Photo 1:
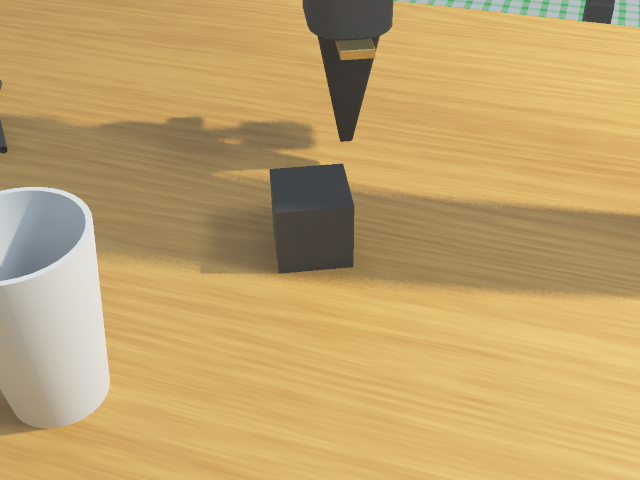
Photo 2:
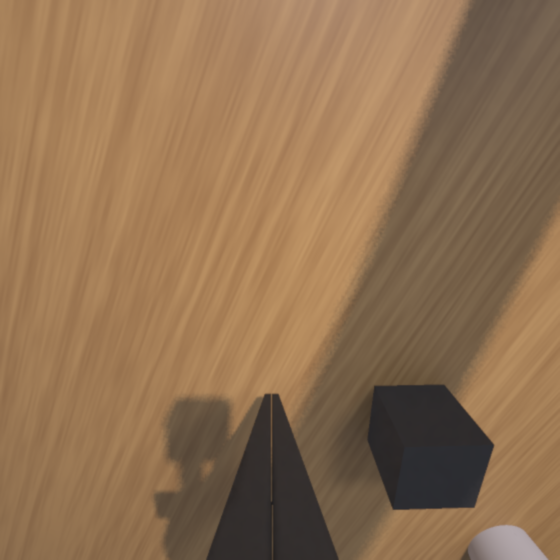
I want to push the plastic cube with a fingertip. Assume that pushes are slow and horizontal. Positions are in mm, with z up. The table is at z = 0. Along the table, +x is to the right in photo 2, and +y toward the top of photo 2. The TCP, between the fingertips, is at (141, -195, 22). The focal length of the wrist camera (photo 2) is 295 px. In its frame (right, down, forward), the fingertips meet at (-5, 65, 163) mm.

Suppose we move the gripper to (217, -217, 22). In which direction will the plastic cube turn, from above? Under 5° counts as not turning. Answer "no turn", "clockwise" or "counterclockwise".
clockwise

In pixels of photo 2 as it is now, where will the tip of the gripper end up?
(401, 426)

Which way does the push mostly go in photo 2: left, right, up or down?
right

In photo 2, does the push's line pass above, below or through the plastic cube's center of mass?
Above it

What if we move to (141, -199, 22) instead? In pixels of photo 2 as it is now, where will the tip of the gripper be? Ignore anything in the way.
(271, 403)

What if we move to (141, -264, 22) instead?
(272, 487)
